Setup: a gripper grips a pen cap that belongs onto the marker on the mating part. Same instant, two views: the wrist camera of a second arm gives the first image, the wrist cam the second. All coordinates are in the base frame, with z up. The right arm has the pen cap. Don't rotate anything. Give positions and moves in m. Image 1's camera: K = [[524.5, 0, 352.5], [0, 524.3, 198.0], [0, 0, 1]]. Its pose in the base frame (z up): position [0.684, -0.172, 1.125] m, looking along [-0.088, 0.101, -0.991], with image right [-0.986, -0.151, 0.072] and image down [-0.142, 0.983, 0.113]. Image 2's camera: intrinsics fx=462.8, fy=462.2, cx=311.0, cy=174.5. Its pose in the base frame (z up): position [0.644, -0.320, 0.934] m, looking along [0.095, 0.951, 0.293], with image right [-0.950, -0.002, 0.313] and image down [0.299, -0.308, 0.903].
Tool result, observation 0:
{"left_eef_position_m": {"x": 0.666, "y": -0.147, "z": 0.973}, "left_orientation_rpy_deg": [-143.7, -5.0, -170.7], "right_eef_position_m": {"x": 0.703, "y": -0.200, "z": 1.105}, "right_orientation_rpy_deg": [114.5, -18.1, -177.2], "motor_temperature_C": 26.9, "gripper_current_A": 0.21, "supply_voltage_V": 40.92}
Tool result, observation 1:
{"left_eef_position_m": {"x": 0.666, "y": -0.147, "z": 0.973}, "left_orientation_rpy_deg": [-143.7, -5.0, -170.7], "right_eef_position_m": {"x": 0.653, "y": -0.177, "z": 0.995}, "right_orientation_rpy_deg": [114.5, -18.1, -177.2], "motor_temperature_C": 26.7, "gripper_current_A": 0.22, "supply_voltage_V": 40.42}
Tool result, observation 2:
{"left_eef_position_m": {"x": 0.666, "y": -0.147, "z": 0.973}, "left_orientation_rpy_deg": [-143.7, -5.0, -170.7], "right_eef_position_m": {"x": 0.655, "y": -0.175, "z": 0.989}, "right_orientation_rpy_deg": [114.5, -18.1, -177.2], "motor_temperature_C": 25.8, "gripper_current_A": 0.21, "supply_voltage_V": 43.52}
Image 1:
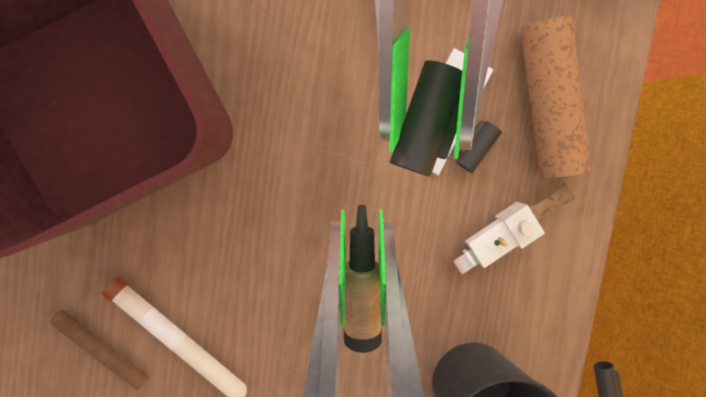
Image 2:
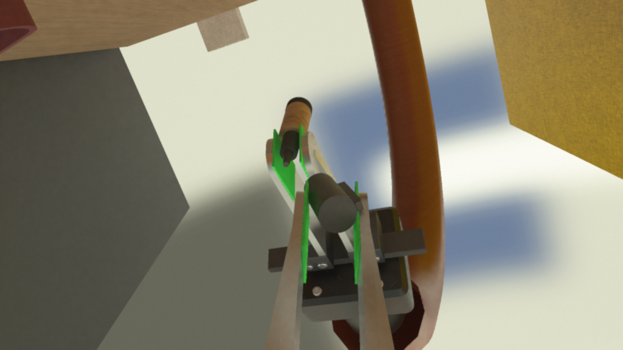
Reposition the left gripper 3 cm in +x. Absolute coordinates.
{"x": 0.696, "y": -0.147, "z": 0.973}
